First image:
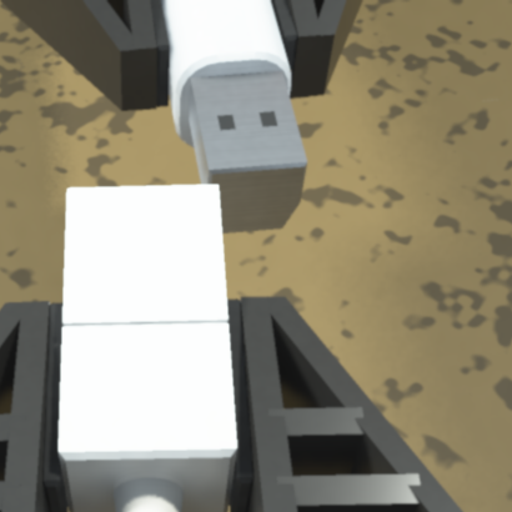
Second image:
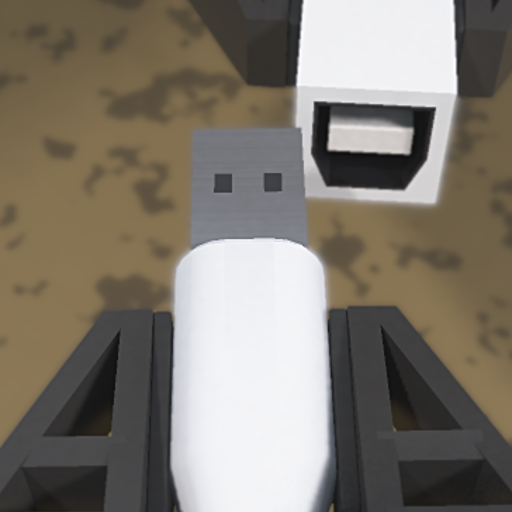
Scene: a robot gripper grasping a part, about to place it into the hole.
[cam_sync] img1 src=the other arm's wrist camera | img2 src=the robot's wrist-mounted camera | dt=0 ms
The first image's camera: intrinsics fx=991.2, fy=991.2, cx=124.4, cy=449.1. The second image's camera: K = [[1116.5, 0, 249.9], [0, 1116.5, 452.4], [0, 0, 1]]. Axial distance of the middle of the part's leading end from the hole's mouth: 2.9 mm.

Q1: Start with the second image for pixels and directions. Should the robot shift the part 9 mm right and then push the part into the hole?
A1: Not yet. Tilt the part's tail end 5 deg left and 2 deg toward the camera, pivoting on its leading end. Then make that move, and push it straight in.
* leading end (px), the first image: [254, 201]
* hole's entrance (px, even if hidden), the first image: [143, 235]
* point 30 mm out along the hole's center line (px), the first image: [139, 1]
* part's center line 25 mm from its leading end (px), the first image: [212, 18]
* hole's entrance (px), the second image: [369, 147]
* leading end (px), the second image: [247, 162]
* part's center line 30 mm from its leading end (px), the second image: [253, 510]
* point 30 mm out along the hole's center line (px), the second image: [362, 473]
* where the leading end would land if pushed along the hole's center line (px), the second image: [250, 136]
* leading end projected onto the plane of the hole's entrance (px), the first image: [257, 228]
